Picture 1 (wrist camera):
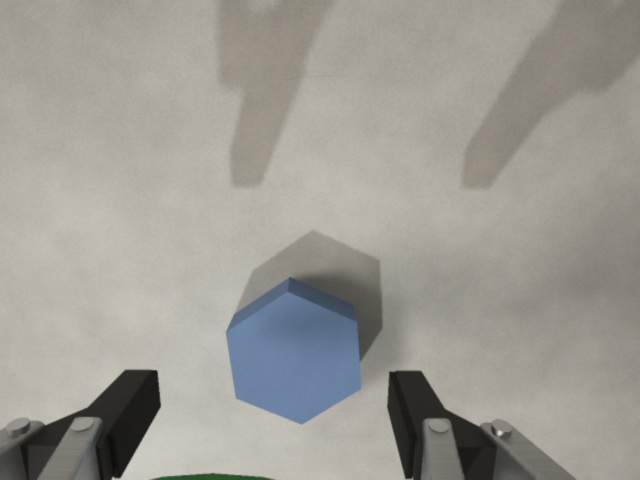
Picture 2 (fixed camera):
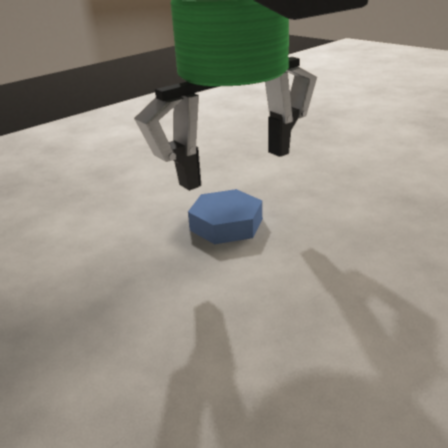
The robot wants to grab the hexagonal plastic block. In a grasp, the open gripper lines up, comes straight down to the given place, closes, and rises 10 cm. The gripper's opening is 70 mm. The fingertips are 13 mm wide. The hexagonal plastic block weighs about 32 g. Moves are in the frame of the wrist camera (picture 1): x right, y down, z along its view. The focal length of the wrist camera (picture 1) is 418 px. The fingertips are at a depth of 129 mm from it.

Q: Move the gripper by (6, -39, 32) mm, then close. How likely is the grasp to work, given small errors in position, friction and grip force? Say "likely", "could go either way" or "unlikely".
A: unlikely

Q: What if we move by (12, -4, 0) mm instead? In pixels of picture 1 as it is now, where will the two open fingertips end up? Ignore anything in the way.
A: (200, 373) and (427, 375)

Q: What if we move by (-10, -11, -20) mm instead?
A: (89, 374) and (360, 375)
